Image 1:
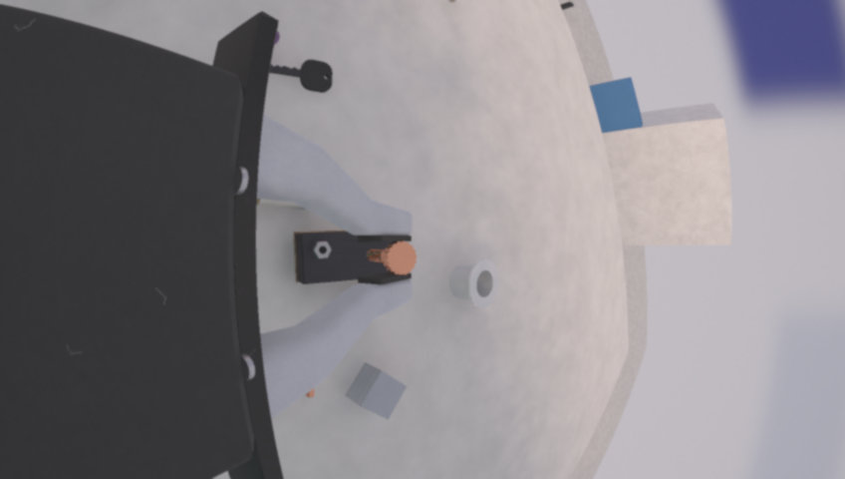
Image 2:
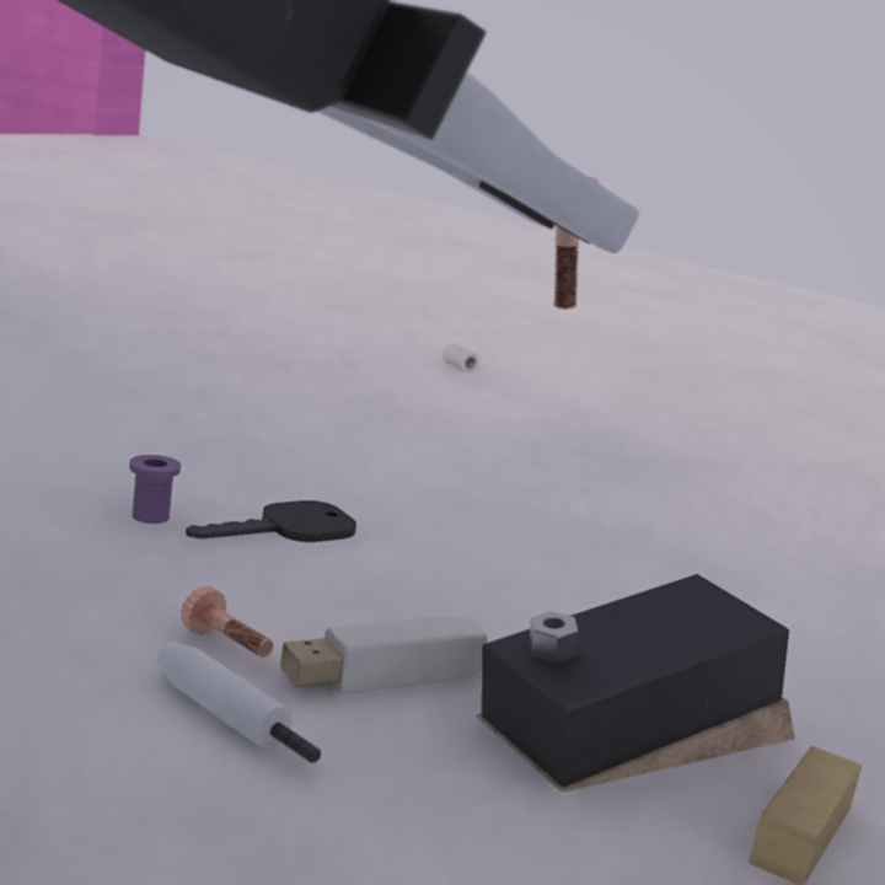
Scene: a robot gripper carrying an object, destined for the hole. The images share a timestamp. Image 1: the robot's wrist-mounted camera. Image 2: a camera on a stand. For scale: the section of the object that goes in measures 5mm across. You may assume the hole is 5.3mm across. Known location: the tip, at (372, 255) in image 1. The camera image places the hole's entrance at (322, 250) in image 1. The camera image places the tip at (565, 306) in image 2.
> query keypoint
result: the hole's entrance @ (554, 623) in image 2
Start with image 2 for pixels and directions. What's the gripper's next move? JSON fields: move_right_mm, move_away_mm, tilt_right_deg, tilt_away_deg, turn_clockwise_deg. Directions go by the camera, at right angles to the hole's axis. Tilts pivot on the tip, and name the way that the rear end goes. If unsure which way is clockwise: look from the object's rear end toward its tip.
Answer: {"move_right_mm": 0.0, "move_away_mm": 0.0, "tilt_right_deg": 0, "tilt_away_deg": 0, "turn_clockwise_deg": 0}
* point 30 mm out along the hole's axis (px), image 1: (337, 251)
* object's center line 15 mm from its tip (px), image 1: (387, 256)
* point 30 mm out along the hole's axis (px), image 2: (558, 504)
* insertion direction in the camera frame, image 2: [0.00, 0.92, 0.39]
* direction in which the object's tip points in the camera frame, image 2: [0.01, 0.92, 0.39]
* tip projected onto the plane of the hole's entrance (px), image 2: (553, 623)
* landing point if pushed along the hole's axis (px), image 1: (322, 250)
